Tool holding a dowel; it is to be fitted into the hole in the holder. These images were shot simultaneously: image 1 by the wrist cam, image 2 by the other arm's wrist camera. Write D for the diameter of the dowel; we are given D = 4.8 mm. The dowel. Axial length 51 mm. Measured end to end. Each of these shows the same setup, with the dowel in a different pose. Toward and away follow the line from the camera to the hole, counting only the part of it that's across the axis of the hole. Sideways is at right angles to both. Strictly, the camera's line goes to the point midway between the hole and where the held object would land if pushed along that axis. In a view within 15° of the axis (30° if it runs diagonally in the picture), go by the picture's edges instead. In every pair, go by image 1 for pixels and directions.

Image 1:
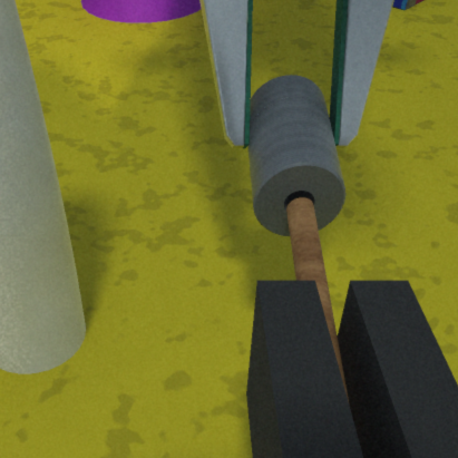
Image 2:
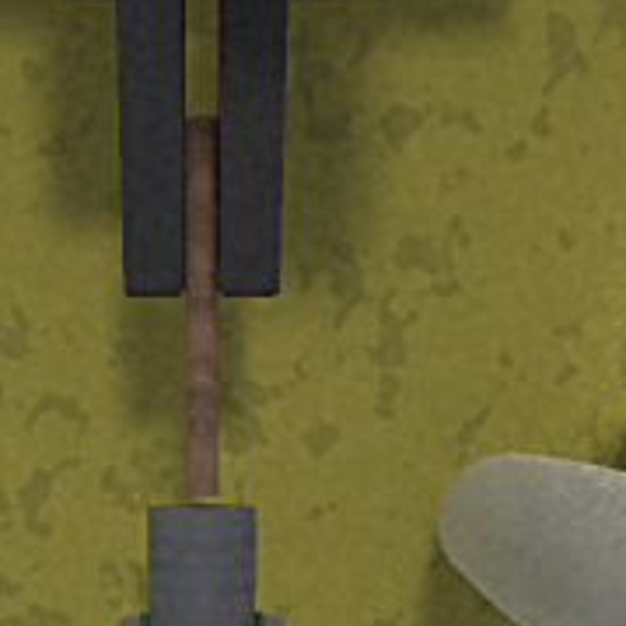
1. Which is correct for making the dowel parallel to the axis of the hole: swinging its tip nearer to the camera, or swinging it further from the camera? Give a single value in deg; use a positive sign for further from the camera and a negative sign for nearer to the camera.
0
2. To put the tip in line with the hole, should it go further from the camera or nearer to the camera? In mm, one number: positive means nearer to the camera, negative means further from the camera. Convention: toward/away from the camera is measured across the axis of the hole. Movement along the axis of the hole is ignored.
0
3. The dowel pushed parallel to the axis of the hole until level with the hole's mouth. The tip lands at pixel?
(299, 203)
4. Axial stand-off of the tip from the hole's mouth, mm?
1 mm

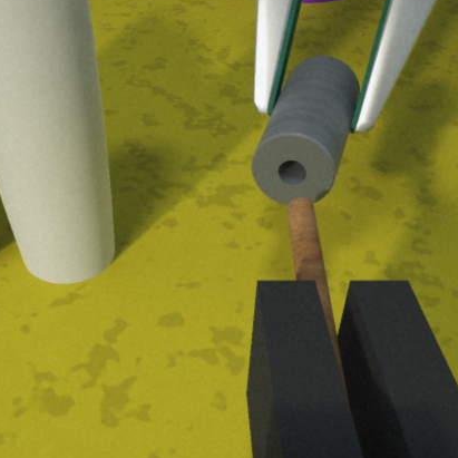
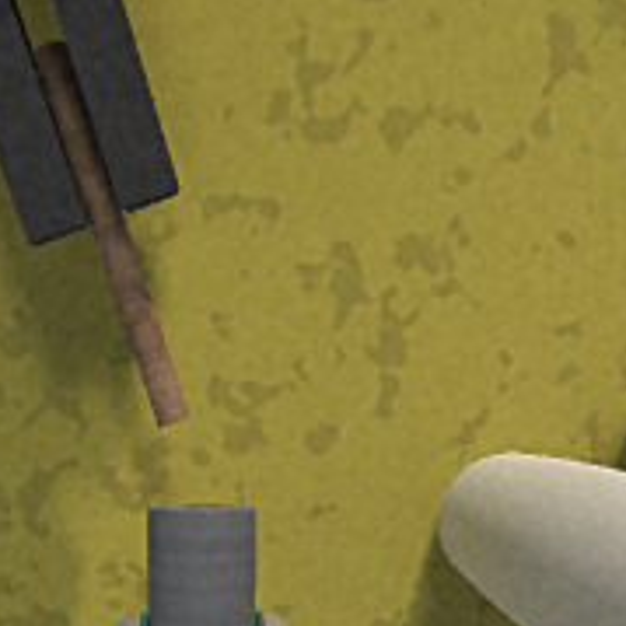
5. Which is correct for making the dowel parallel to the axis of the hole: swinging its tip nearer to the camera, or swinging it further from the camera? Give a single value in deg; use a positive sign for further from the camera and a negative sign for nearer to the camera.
-4
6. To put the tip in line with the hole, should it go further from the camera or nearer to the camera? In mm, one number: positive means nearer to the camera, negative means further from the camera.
-3
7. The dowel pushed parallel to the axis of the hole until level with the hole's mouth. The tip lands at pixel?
(314, 167)
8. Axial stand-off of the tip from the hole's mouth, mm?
12 mm

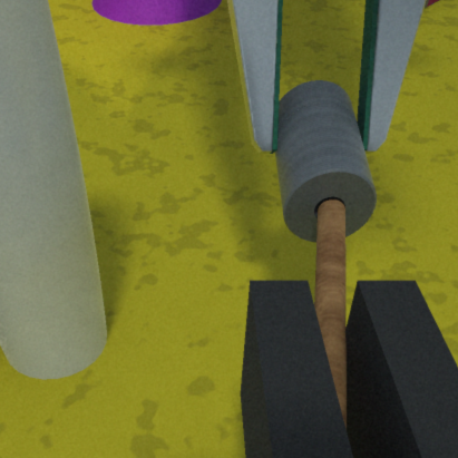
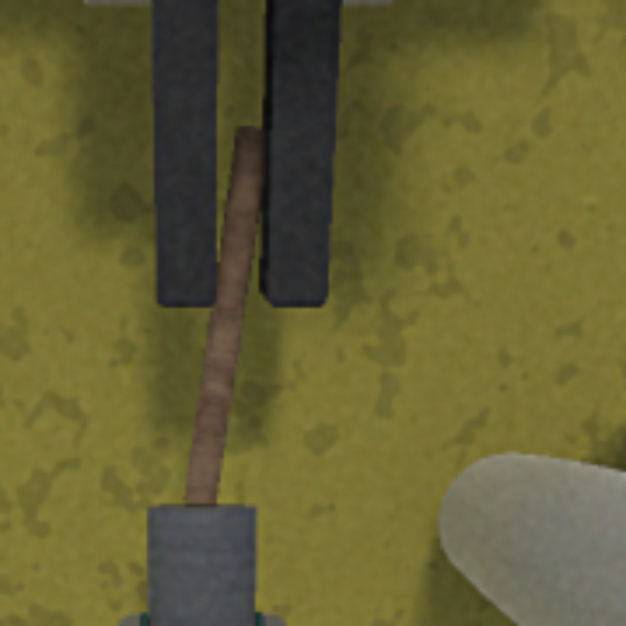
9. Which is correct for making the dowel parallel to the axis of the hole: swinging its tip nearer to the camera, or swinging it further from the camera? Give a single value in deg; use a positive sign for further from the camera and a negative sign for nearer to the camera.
-3
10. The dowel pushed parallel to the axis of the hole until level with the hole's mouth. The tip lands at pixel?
(331, 209)
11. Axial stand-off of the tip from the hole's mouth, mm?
0 mm

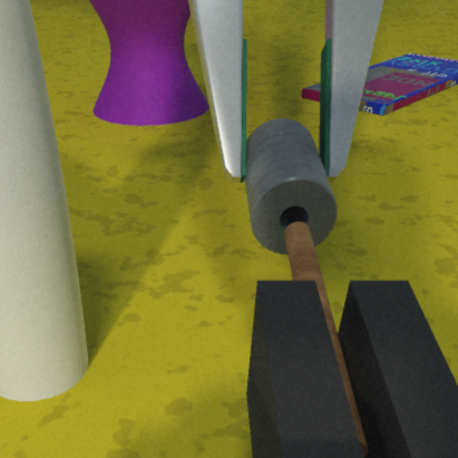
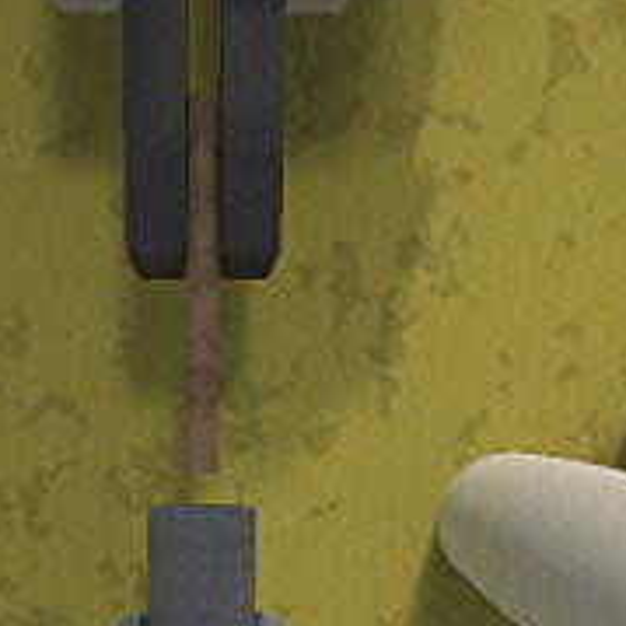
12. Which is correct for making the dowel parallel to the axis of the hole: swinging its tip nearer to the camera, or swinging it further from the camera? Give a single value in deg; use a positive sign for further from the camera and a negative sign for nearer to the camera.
0
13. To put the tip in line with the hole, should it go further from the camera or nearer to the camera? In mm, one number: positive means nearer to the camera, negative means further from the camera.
0
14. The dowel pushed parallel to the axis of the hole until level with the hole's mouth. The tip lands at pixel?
(293, 220)
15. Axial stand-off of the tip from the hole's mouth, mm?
5 mm

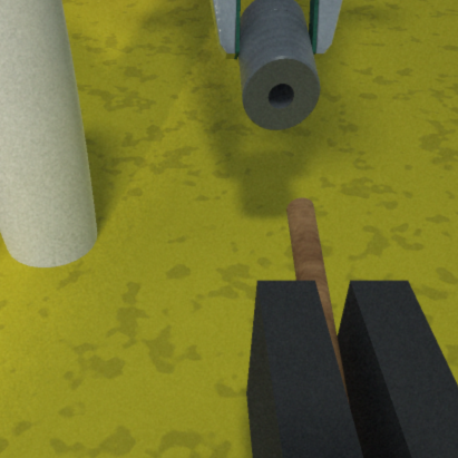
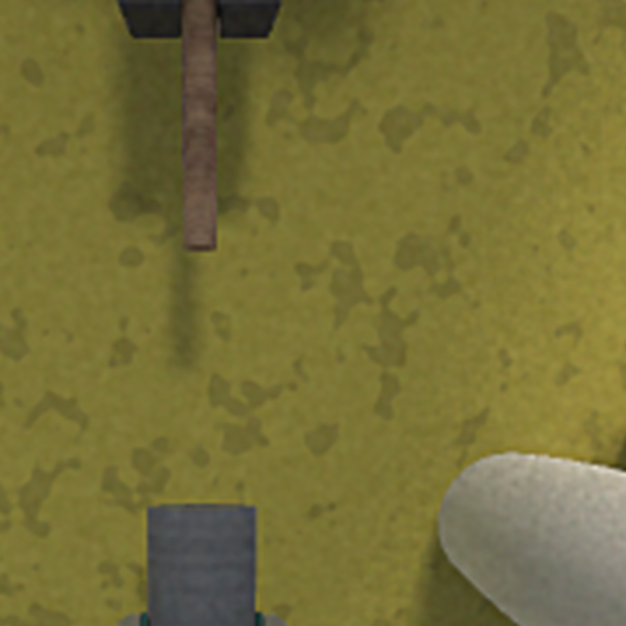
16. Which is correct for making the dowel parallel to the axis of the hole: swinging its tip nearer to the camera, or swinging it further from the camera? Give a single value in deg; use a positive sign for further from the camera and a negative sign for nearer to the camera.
0
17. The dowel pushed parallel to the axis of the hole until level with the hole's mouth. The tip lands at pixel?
(282, 96)
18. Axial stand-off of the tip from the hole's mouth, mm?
36 mm
